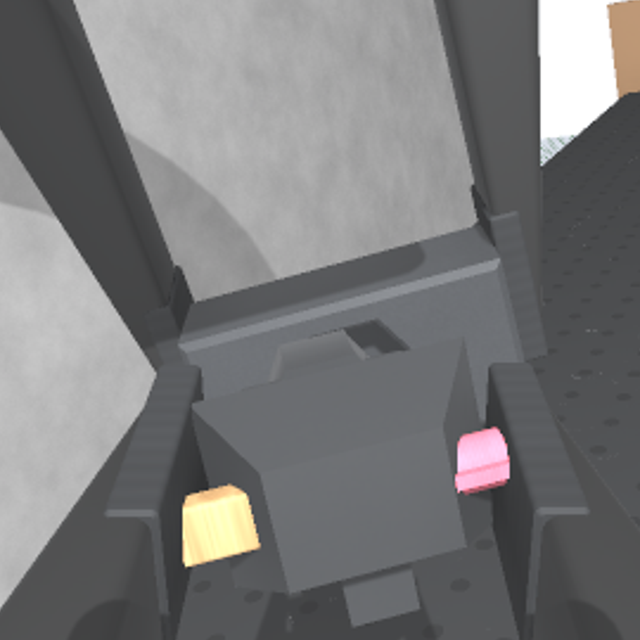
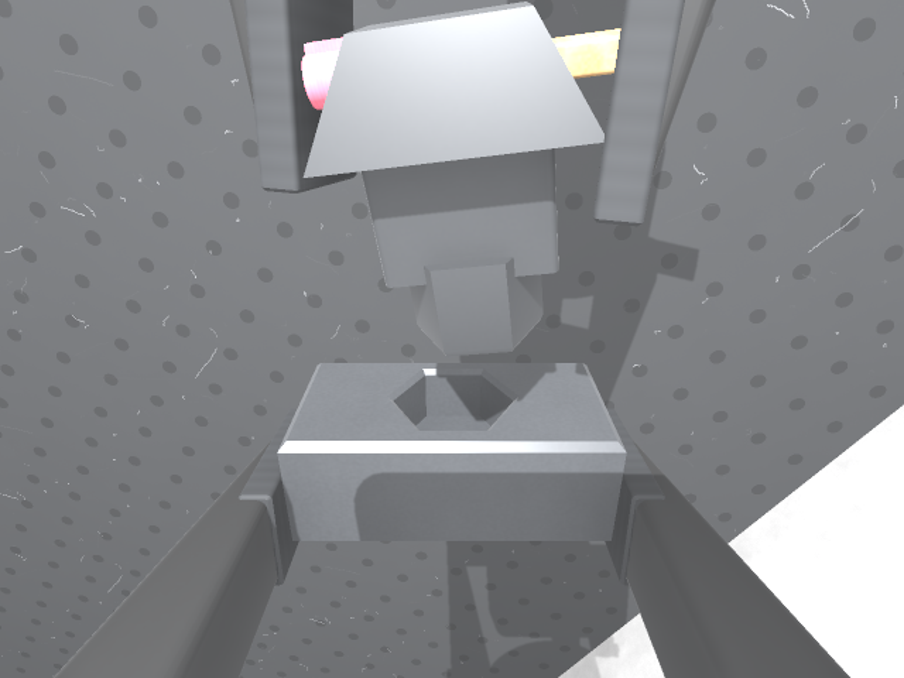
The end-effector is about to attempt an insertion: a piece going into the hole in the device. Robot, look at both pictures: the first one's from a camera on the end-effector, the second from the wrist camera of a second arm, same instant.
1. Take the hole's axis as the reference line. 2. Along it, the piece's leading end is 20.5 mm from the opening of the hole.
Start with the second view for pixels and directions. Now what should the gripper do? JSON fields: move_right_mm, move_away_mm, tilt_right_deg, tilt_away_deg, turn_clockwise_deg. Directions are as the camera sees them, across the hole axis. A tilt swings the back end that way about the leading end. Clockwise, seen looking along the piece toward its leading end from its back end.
{"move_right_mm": -4.6, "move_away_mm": 10.7, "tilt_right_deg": 7, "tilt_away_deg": 7, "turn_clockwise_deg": -4}
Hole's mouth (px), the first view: [359, 382]
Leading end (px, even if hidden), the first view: [322, 388]
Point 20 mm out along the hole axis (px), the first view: [365, 437]
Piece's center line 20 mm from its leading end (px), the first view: [338, 434]
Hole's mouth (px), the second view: [453, 396]
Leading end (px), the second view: [480, 324]
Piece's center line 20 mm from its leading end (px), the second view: [465, 206]
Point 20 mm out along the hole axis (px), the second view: [453, 302]
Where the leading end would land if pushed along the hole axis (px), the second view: [477, 428]
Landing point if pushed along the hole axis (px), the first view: [320, 336]

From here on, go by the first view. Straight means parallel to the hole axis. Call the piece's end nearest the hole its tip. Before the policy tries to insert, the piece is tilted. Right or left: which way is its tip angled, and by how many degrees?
Left, 6 degrees

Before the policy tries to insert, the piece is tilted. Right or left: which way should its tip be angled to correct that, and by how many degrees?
Right, 6 degrees

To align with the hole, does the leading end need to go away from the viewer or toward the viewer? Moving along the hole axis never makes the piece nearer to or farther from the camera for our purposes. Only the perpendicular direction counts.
Away

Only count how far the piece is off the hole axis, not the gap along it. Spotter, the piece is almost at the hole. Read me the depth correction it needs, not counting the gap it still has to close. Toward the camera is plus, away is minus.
-9.7 mm

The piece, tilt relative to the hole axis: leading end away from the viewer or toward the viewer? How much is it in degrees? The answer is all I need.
8° away

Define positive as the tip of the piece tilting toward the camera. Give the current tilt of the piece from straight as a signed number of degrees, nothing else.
-8
